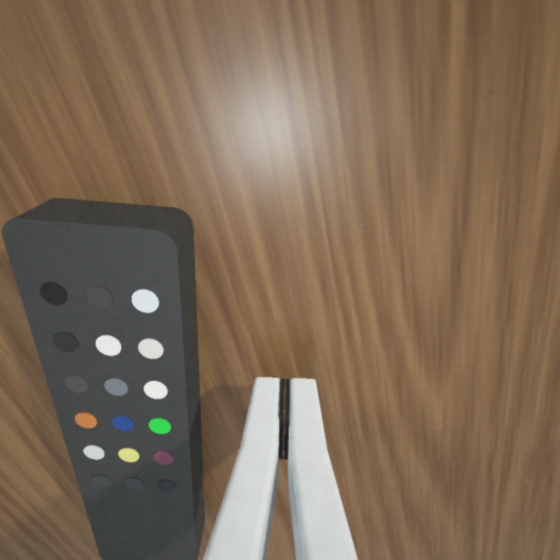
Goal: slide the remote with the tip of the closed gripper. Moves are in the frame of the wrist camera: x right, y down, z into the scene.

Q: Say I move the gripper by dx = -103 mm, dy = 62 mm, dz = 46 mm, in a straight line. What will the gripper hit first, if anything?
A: The remote

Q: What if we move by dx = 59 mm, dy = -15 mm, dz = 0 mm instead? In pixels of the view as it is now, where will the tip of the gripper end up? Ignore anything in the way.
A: (463, 356)
